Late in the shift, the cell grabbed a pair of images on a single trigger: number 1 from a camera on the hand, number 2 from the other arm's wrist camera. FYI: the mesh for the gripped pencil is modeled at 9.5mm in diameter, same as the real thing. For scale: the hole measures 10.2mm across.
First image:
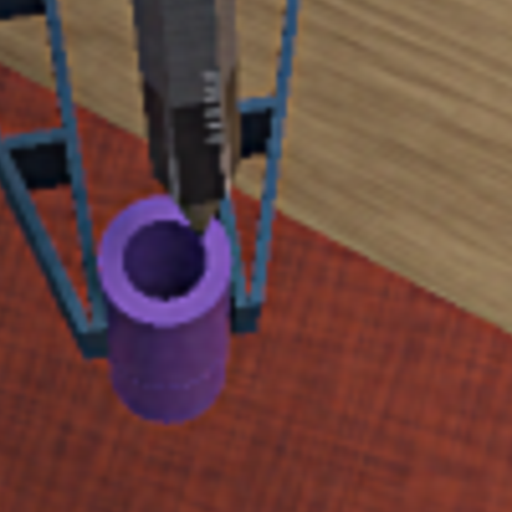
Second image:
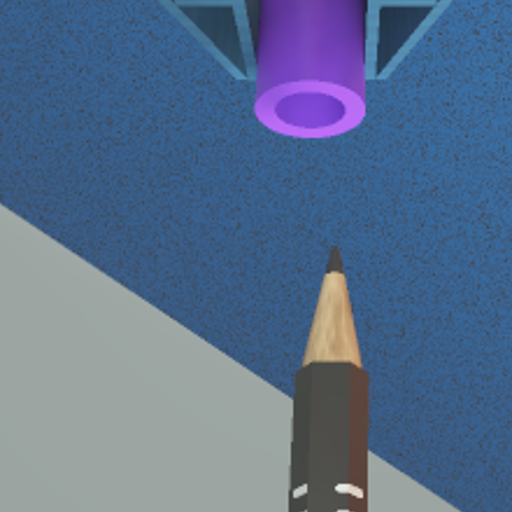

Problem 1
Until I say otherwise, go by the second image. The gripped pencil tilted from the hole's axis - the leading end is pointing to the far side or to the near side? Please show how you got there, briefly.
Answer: Leading end at x=335, y=247
30 mm back along its center line: x=329, y=470
If it were straight, that would be at x=335, y=473
The difference has a component of 3.1 px to the near side
At about 1.75 px/mm, that's 3.1 / 1.75 = 1.8 mm
Its rear end leans asin(1.8 / 30) = 3° that way, so its leading end points to the far side
Final answer: Far side
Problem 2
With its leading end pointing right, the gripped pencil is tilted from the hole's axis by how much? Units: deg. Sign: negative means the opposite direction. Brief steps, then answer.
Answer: Leading end at x=335, y=247
30 mm back along its center line: x=329, y=470
If it were straight, that would be at x=335, y=473
The difference has a component of 6.3 px left
At about 8.17 px/mm, that's 6.3 / 8.17 = 0.8 mm
Its rear end leans asin(0.8 / 30) = 2° that way, so its leading end points right
Final answer: 2
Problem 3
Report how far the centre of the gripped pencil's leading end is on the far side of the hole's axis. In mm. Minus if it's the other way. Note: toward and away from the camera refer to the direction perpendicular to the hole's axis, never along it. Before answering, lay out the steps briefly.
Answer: The second image: leading end at x=335, y=247, hole at x=310, y=110
The first image: leading end at x=201, y=233, hole at x=165, y=259
Let g be the gap along the axis, d the offset away from the second image's camera, and s the offset to the right in the second image
s ≈ 3.7 mm
In the second image it looks 18.8 mm out along the axis: 0.86 g + 0.51 d - 0.01 s = 18.8
In the first image it looks 2.8 mm out along the axis: 0.32 g - 0.94 d + 0.1 s = 2.8
Solving: g = 19.5 mm, d = 4.1 mm
Final answer: 4.1
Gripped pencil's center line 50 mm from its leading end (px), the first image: x=185, y=24
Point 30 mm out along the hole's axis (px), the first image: x=162, y=169
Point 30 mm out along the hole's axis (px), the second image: x=307, y=310
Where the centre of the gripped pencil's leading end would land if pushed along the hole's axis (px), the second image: x=335, y=125
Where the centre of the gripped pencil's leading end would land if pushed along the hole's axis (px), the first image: x=200, y=288
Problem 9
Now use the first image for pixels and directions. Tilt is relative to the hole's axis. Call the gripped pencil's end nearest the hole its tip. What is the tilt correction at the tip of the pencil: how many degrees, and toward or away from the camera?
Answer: 3° away from the camera
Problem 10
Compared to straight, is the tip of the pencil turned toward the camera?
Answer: Yes
